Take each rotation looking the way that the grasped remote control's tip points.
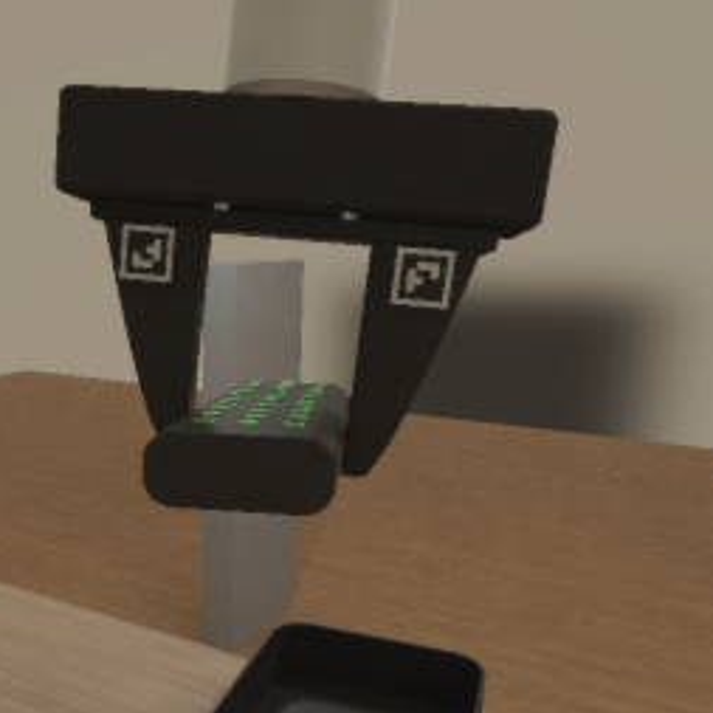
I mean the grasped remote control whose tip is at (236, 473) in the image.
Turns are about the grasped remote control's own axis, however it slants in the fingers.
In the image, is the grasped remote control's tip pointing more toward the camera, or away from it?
toward

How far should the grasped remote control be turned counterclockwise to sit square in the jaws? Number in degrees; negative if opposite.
5

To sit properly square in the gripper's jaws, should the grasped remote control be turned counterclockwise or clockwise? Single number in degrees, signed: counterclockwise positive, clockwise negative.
5
